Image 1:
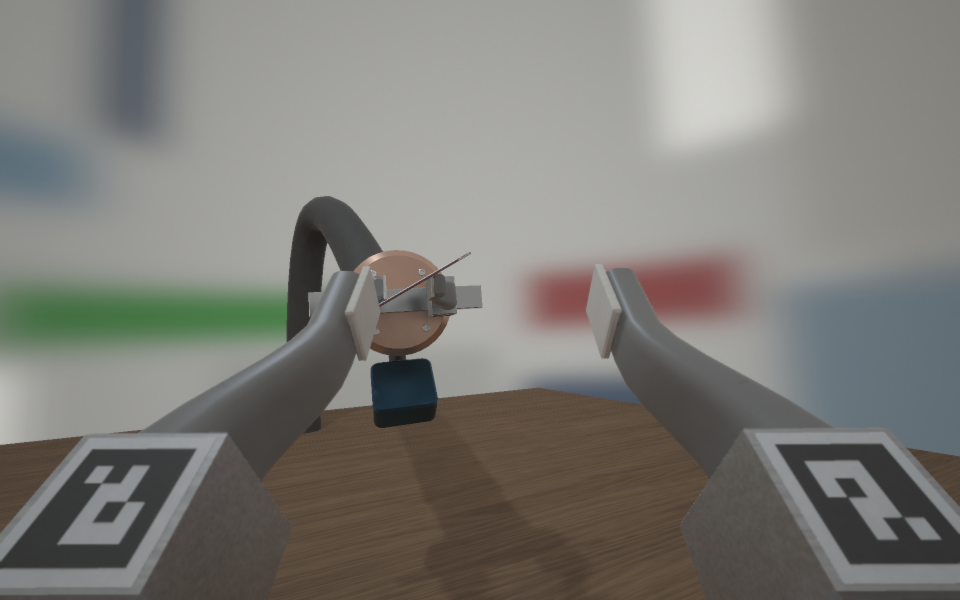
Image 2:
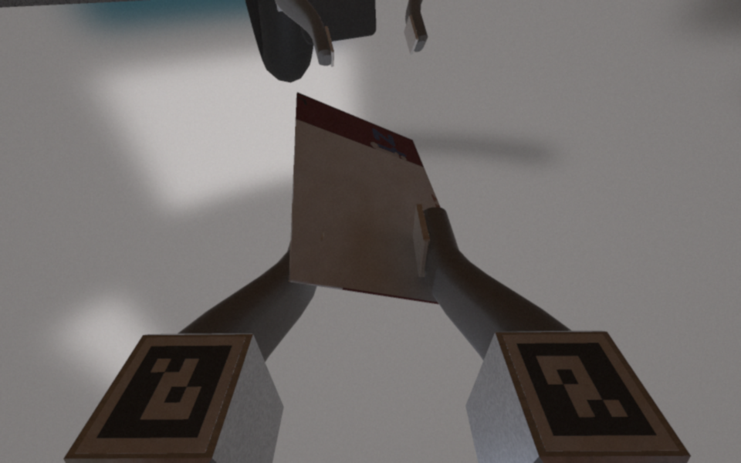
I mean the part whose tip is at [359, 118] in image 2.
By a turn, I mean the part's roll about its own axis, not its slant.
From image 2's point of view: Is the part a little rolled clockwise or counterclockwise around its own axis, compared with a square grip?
Clockwise

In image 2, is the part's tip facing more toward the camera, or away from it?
Away

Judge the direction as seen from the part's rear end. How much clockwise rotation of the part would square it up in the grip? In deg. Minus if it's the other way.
-28

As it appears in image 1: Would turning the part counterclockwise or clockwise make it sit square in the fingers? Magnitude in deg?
Clockwise, 28°
